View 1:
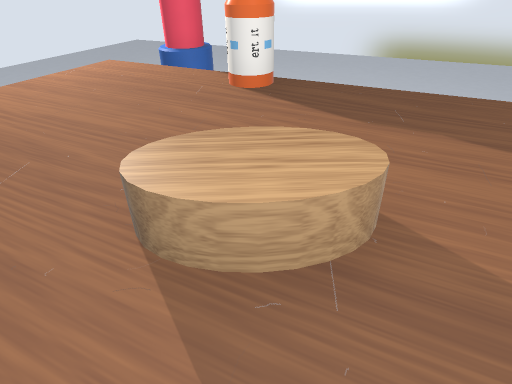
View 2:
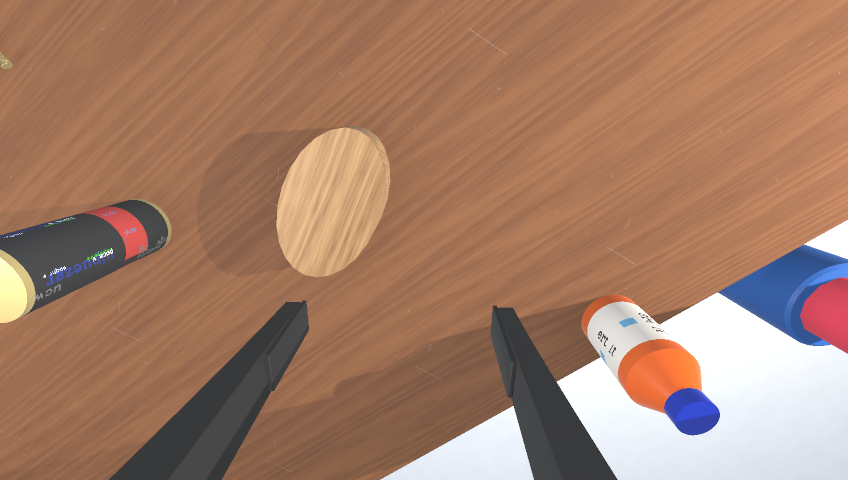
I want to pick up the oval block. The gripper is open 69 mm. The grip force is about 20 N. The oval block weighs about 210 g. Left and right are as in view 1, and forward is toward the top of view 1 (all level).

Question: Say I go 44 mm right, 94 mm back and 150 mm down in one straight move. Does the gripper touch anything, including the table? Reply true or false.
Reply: false
